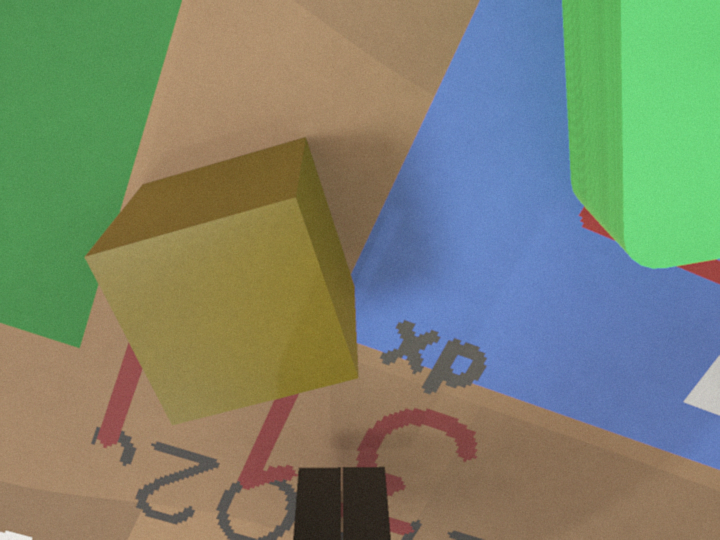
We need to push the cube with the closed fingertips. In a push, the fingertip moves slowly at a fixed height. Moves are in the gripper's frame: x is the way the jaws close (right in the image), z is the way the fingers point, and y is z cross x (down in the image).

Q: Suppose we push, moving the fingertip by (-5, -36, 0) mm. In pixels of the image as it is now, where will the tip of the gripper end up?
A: (301, 297)

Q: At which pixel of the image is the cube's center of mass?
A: (242, 273)

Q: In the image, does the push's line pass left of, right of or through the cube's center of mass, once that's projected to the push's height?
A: Right of it

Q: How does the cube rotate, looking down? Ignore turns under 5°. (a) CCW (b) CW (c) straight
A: a

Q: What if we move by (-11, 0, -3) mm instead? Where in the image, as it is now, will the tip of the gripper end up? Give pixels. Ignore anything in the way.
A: (269, 515)
